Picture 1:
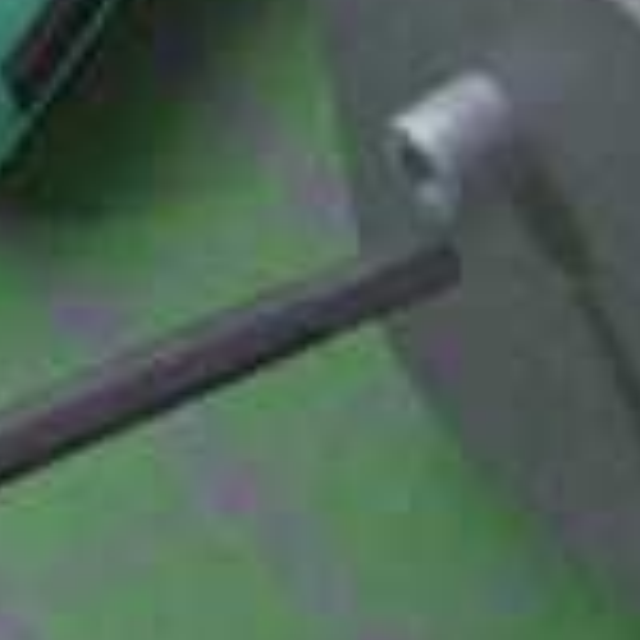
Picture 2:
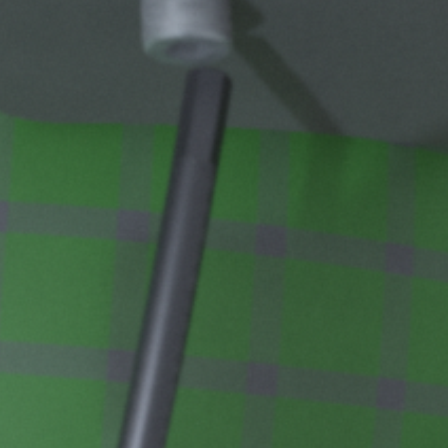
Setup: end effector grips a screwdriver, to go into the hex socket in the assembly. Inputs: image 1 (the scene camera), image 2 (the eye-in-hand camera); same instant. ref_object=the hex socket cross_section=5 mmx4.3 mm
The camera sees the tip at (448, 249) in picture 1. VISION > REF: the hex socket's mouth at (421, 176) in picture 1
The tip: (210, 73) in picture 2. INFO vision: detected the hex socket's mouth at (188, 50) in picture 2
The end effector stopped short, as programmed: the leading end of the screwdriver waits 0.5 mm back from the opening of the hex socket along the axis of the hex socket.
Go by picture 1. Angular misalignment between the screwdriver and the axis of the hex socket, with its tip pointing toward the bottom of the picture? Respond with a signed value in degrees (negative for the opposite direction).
+8
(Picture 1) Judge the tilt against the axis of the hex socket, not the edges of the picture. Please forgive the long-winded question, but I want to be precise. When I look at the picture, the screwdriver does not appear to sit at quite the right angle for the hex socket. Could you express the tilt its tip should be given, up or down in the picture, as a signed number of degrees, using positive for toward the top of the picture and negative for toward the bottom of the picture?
+8°
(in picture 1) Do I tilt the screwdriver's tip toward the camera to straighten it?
No.
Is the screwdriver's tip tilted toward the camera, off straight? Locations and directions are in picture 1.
Yes.
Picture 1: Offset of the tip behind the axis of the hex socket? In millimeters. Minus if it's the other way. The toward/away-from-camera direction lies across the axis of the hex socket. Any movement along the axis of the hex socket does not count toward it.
+1.7
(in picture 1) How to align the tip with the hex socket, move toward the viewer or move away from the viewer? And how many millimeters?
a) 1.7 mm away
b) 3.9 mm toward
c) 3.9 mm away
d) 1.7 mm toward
d
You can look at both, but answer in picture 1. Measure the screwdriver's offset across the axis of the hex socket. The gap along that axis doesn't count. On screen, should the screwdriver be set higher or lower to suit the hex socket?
higher
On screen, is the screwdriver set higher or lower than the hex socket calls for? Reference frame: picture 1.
lower
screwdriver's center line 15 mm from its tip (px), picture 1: (244, 339)
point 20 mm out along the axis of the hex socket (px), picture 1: (175, 330)
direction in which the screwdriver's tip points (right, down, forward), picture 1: [0.85, -0.41, 0.33]
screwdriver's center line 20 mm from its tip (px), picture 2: (177, 262)
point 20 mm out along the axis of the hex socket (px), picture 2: (195, 253)
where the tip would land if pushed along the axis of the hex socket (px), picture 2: (210, 69)
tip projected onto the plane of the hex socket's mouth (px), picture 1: (455, 245)
